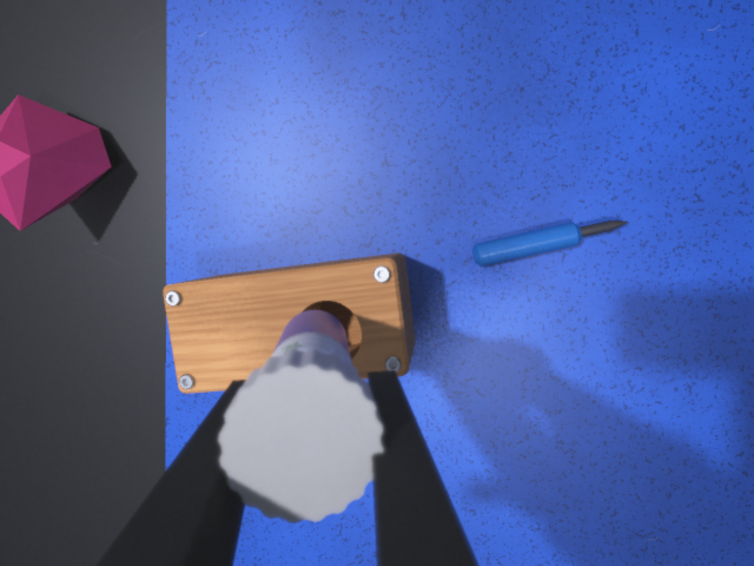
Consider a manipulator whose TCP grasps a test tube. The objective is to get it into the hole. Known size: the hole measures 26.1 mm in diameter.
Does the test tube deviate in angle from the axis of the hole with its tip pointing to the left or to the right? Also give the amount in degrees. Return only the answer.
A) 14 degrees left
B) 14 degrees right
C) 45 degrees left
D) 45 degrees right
A
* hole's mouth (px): (327, 334)
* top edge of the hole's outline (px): (327, 300)
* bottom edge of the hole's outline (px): (328, 368)
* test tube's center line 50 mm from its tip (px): (309, 385)
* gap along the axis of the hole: 14 mm
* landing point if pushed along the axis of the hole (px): (324, 332)
